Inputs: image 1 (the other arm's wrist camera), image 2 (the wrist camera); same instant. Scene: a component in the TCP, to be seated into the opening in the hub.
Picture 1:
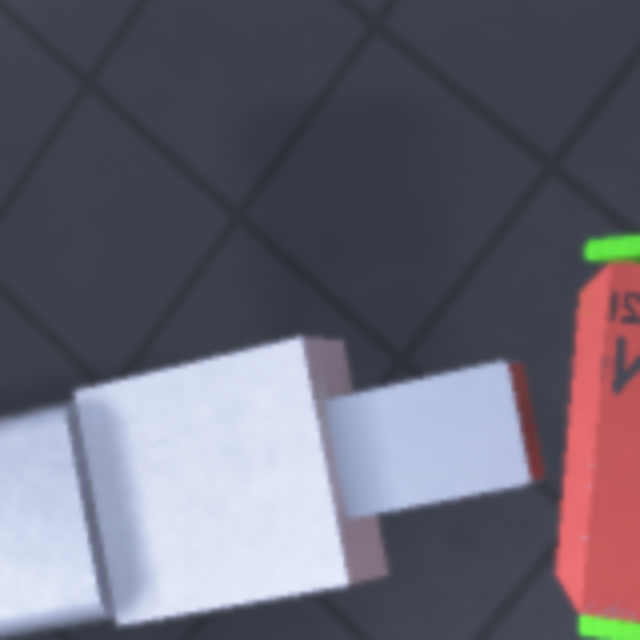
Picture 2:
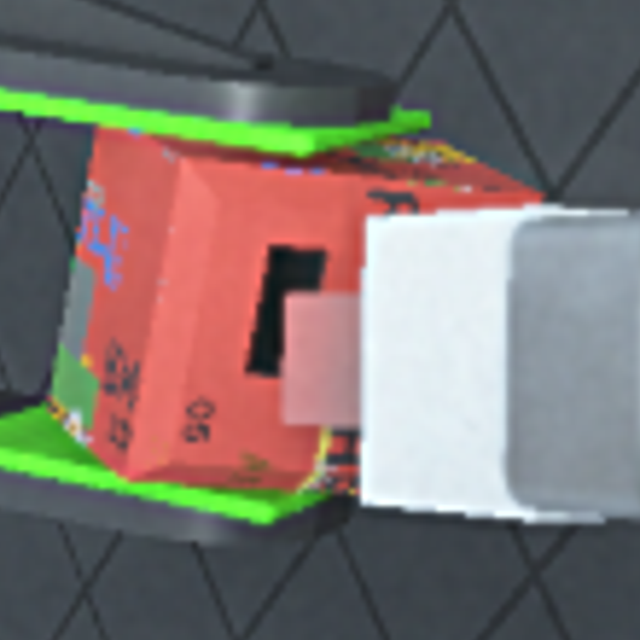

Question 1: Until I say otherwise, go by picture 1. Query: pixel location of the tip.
[526, 421]
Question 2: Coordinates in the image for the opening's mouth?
[584, 457]
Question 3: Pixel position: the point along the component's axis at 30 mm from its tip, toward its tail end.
[107, 508]
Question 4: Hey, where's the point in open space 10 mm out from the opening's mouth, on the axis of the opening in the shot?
[425, 441]
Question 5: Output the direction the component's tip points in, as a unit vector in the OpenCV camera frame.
[0.87, -0.19, -0.45]
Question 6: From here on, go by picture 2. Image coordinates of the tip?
[307, 359]
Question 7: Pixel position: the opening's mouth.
[286, 312]
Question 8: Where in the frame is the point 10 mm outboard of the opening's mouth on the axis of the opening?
[356, 360]
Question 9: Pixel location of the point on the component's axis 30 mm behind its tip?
[606, 364]
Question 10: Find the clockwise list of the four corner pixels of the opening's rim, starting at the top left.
[271, 246], [326, 251], [301, 376], [246, 372]
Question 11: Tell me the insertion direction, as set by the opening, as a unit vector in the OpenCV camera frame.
[-0.35, -0.30, 0.89]
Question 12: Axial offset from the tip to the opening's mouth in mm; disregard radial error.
3.8 mm
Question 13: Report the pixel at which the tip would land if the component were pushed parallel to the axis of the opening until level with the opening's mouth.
[282, 341]
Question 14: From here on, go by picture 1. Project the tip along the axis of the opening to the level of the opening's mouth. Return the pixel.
[587, 427]
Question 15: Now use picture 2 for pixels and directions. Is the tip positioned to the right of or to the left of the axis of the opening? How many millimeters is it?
left, 0.3 mm
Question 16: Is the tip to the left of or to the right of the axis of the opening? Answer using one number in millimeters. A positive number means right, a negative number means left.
-0.3
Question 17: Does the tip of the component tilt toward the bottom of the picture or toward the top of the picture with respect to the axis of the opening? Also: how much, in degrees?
down, 16°
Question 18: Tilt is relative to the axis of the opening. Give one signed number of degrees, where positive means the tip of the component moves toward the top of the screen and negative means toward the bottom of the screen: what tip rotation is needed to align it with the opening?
16
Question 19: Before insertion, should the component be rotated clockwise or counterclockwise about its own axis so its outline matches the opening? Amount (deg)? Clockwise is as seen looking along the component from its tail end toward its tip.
clockwise, 2°
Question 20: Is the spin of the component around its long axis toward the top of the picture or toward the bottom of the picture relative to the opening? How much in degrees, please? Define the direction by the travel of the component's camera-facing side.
down, 2°
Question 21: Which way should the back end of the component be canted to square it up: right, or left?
It should be canted left.
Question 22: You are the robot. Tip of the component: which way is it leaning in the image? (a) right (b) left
b
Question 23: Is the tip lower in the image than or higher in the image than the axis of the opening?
lower
